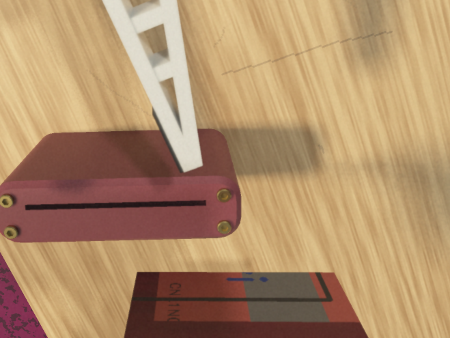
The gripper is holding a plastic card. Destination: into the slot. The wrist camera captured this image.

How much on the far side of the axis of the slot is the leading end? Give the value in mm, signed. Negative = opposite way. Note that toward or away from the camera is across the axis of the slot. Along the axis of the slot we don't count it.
11

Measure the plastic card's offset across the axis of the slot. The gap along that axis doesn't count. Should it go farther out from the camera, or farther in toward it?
Farther in toward the camera, 11 mm.

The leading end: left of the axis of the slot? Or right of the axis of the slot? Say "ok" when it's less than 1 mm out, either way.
Right

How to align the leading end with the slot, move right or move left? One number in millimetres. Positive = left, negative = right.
35

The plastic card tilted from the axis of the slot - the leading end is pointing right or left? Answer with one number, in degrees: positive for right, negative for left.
1

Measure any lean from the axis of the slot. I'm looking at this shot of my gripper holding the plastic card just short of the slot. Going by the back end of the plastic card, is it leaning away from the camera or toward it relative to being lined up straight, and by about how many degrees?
Toward the camera, 2°
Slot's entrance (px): (115, 205)
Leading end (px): (234, 273)
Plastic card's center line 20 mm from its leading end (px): (243, 326)
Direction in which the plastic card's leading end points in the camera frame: [0.03, -0.21, 0.98]
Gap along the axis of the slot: 15 mm
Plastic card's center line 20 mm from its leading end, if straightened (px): (244, 329)
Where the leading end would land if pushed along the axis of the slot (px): (229, 241)
